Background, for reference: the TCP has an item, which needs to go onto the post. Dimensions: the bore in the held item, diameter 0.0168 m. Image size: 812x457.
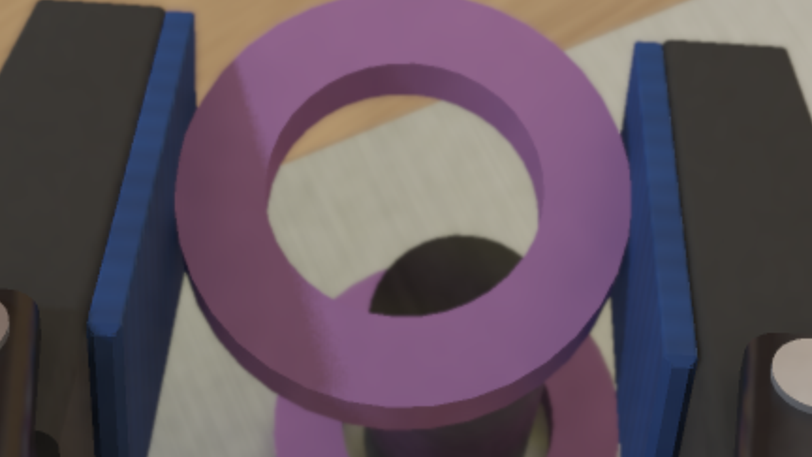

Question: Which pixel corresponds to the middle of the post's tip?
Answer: [462, 322]
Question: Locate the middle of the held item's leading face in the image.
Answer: [403, 214]
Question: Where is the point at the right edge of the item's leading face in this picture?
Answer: [622, 237]
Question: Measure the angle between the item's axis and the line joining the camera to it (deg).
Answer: 24.4°
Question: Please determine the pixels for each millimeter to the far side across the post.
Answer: 13.6
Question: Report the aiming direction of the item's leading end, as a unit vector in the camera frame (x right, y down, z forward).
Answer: [-0.08, 0.54, 0.84]
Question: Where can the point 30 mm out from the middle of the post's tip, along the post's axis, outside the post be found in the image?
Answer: [491, 126]
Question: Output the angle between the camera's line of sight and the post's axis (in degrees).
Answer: 21.4°
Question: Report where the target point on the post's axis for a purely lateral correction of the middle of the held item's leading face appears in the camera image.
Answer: [477, 222]
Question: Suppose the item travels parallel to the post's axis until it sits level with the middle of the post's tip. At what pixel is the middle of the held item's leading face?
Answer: [396, 315]
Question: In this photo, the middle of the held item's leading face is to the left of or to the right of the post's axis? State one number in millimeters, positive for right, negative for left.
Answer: -4.6
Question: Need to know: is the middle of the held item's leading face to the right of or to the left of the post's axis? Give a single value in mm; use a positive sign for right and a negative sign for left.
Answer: -4.6
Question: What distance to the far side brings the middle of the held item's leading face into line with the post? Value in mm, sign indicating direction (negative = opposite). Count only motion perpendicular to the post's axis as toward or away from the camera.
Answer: 0.0
